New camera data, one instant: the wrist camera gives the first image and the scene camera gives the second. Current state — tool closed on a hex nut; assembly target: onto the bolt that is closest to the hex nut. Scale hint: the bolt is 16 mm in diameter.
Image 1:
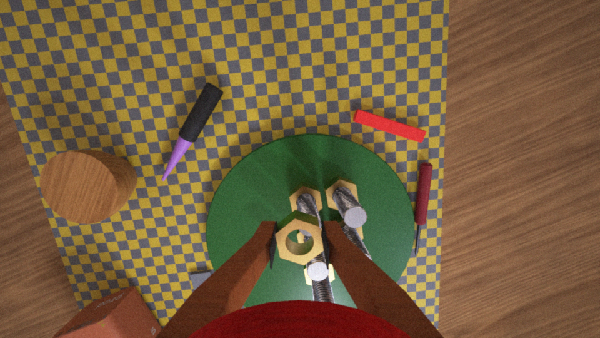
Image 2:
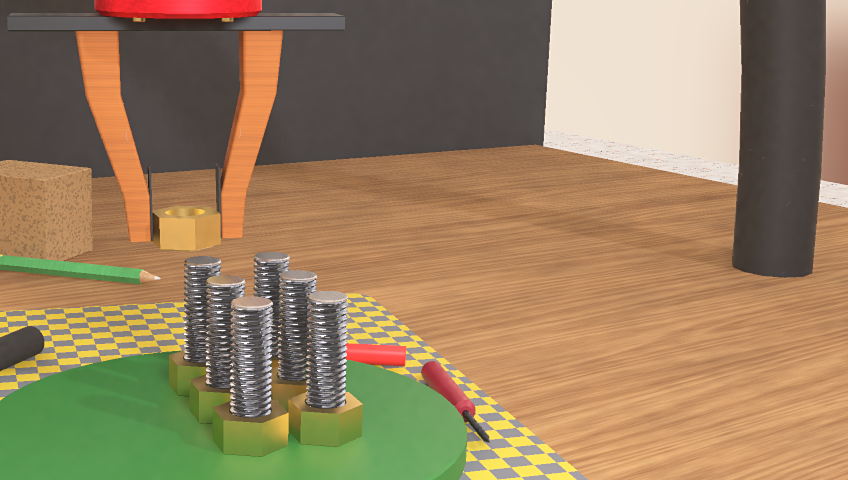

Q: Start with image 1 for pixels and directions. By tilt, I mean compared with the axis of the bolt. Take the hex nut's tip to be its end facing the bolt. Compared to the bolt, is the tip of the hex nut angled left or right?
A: Right.
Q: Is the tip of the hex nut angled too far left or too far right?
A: Too far right
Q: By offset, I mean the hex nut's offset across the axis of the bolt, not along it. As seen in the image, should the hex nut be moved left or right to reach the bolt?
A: Right
